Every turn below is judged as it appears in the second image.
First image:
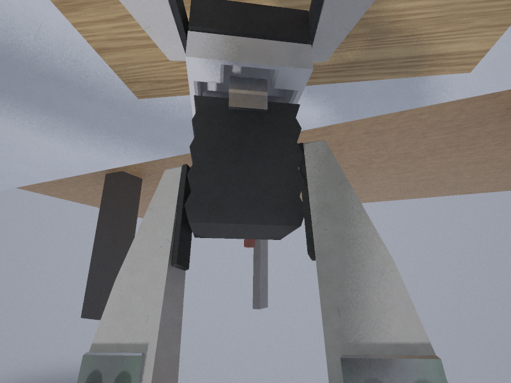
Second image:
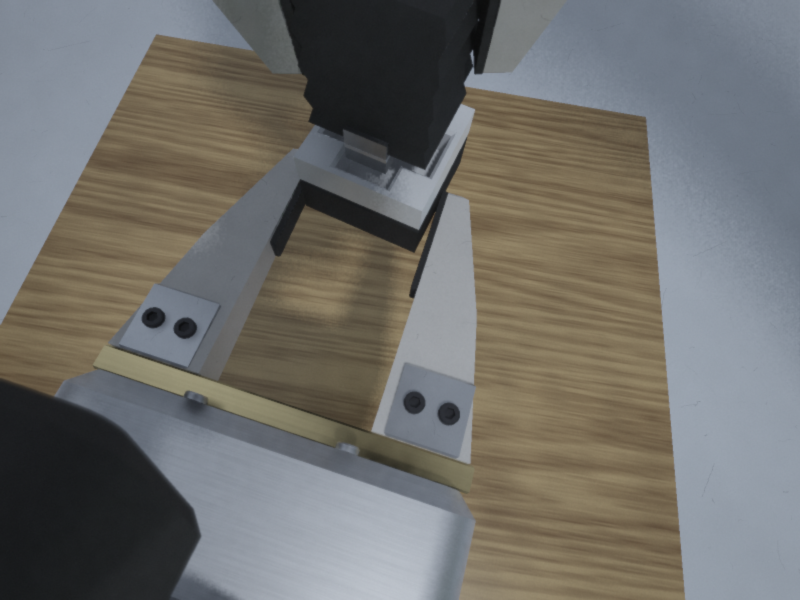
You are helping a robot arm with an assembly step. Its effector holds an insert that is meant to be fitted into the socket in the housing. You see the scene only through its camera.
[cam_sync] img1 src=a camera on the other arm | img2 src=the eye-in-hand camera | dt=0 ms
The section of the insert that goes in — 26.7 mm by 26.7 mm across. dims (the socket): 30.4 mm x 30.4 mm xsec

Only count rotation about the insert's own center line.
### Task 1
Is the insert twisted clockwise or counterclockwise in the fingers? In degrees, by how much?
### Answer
clockwise, 24 degrees
